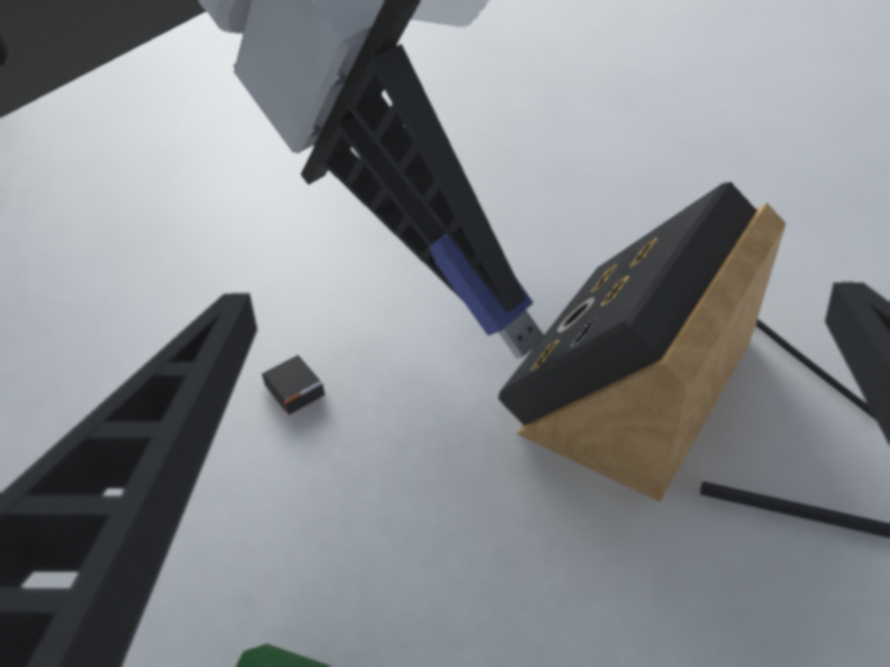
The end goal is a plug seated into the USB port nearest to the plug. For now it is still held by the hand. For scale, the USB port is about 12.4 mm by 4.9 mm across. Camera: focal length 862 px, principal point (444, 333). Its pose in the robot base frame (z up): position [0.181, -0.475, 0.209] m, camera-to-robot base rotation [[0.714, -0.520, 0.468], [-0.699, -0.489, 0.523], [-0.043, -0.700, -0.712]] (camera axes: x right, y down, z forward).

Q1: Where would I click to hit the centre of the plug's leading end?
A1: (531, 348)

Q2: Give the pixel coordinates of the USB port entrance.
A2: (544, 355)

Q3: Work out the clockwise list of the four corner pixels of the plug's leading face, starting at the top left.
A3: (516, 359), (539, 339), (546, 337), (523, 357)

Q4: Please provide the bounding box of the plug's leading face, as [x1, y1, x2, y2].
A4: [516, 337, 546, 359]

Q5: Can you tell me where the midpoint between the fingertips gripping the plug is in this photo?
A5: (507, 313)

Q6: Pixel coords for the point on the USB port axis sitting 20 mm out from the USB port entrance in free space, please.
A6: (504, 313)

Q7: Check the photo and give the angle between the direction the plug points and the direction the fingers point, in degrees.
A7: 7

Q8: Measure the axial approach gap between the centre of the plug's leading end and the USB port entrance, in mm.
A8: 5

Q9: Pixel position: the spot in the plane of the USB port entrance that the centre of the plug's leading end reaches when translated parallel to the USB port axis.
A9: (541, 358)

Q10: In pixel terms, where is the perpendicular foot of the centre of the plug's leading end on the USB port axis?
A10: (534, 345)

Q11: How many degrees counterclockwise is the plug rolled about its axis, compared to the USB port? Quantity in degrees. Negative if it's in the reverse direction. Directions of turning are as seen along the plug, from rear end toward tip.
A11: -8

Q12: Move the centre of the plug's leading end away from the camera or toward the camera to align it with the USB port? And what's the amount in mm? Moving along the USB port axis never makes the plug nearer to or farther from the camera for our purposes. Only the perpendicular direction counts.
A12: Can't tell exactly from this view: probably between 5 mm toward and 6 mm away. I'd look again from closer, or from another side.

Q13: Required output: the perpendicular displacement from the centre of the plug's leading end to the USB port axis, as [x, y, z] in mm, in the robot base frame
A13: [1.2, -0.5, 1.0]

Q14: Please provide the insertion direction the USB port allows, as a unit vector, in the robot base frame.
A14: [0.17, -0.79, -0.59]

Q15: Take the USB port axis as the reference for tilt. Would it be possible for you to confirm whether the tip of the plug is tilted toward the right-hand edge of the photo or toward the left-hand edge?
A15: It is tilted toward the left-hand edge.

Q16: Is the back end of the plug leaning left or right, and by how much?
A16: Right, 9°

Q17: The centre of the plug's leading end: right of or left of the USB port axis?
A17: Left
